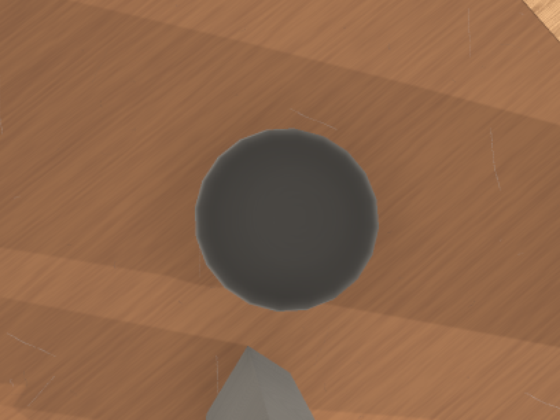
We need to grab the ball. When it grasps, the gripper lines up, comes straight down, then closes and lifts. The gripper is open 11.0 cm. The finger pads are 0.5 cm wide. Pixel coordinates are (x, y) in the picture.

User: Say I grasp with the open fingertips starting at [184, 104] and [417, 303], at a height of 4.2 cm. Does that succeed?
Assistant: Yes
